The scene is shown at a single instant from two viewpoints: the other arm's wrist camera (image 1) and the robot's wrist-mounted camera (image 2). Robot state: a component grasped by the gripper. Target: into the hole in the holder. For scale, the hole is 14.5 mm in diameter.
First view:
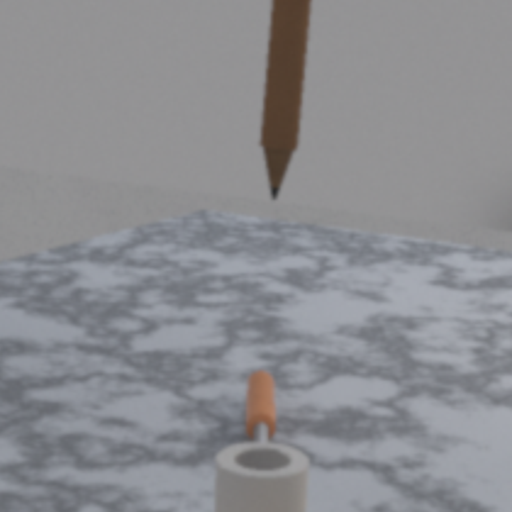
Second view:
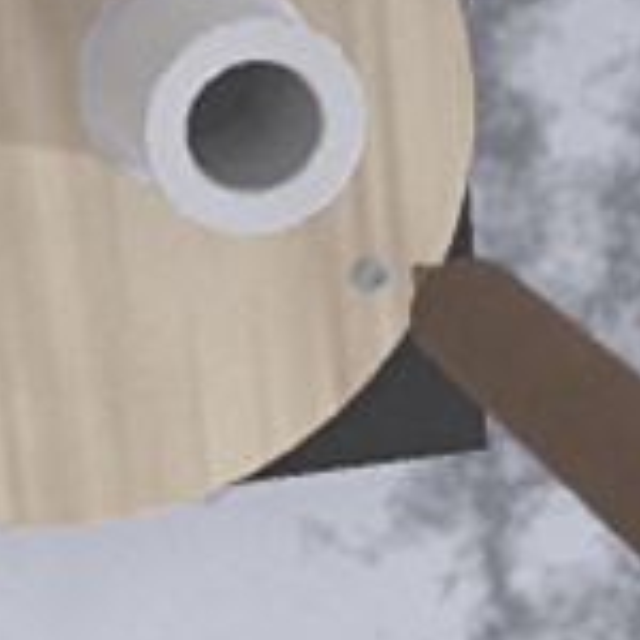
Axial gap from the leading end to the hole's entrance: 6.6 cm
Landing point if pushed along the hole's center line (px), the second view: [253, 127]
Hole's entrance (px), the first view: [262, 458]
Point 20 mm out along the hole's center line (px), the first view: [265, 384]
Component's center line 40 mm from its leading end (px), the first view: [289, 26]
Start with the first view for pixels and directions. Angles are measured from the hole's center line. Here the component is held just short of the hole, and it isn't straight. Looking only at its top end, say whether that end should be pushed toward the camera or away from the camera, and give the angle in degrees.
Toward the camera, 3°
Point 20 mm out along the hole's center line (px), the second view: [295, 162]
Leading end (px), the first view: [274, 199]
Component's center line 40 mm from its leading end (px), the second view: [595, 423]
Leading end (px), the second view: [417, 268]
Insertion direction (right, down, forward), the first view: [-0.05, 0.96, 0.28]
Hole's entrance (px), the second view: [253, 127]
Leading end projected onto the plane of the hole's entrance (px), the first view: [262, 458]
